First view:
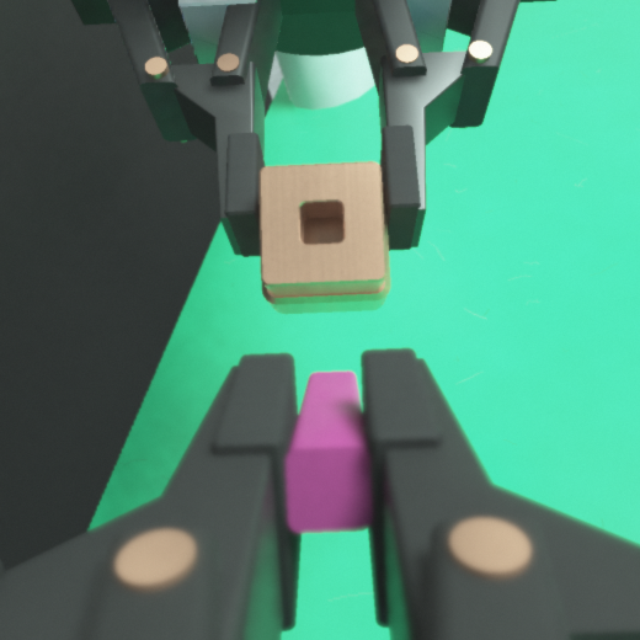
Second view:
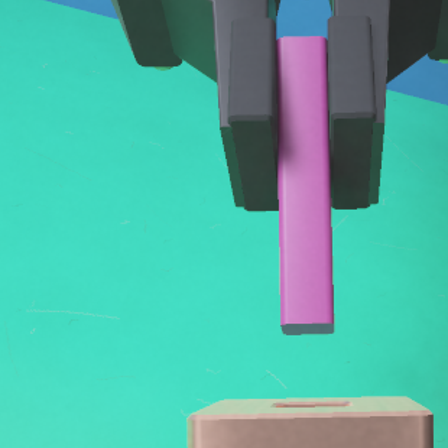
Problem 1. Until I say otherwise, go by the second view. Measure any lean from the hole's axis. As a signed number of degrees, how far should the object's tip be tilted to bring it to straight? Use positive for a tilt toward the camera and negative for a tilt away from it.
-11°

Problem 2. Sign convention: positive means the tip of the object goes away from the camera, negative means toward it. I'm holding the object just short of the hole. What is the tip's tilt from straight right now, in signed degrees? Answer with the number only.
-11

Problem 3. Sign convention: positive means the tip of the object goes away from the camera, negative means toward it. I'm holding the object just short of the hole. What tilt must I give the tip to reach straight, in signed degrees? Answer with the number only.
11

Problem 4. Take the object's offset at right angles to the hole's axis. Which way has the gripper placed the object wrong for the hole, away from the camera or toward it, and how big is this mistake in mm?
Away from the camera, 29.3 mm.
